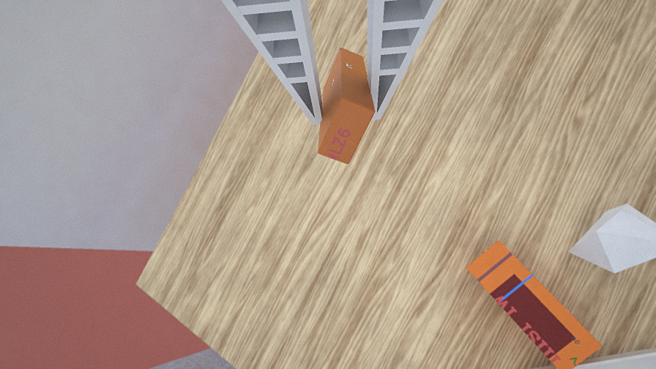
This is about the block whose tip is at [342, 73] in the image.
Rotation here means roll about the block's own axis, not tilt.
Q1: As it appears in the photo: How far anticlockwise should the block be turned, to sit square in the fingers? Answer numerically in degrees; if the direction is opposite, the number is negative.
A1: 27.4

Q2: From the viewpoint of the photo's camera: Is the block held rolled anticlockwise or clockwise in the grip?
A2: Clockwise

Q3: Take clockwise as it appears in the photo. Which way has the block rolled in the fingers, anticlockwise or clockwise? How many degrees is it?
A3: Clockwise, 27.4 deg

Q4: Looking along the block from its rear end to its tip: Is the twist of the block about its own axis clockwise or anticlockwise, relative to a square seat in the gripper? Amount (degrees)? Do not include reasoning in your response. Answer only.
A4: Clockwise, 27.4 deg
